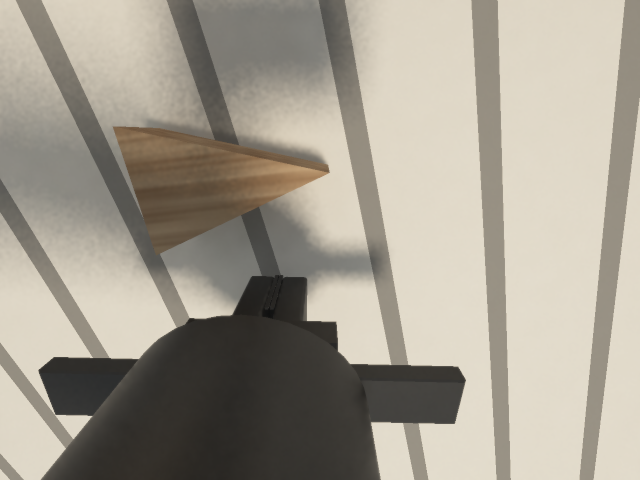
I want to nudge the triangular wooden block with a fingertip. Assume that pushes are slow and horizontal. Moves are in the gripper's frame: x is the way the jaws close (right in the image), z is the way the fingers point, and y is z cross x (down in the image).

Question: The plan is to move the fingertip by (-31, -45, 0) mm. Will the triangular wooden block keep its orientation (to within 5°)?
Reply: No.

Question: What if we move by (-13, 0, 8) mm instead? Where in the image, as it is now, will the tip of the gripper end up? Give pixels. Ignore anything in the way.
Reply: (254, 287)

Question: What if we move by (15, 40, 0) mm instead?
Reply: (310, 366)

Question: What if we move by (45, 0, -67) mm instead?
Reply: (429, 448)

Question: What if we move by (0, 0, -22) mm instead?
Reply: (272, 327)

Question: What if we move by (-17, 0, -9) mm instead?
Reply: (236, 307)
